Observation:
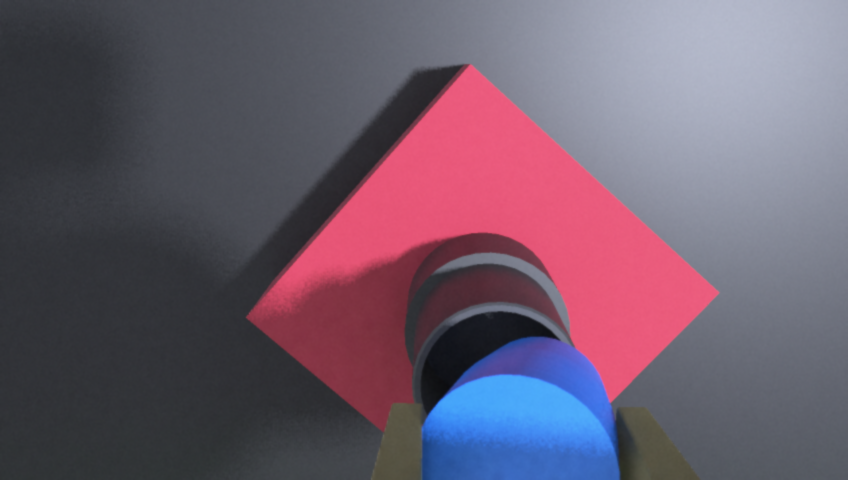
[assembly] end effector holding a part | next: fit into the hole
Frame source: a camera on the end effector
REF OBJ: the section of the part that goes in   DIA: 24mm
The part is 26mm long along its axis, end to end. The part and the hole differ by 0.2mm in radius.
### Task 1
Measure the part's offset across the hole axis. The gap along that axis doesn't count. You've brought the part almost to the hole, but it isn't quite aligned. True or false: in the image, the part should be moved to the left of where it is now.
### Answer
True
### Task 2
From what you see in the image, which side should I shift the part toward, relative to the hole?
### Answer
The left
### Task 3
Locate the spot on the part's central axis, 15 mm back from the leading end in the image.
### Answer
(526, 437)
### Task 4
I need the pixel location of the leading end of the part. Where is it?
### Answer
(540, 399)
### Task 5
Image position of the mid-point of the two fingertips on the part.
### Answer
(517, 448)
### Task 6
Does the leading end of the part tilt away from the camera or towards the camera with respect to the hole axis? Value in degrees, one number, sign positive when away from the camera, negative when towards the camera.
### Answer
4
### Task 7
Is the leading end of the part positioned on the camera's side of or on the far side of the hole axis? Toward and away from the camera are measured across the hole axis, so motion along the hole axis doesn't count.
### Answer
Far side
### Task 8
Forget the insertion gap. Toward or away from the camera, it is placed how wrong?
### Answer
Too far away from the camera
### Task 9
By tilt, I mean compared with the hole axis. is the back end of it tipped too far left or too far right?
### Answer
left
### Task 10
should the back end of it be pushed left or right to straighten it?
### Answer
right
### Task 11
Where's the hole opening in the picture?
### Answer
(498, 386)
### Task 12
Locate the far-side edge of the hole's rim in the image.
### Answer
(516, 456)
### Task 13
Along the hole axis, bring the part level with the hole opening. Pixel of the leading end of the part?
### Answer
(536, 388)
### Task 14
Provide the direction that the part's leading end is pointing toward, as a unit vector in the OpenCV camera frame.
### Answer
[0.25, -0.17, 0.95]
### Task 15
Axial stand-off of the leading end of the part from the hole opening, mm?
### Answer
4.6 mm
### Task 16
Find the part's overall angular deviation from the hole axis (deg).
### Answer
14
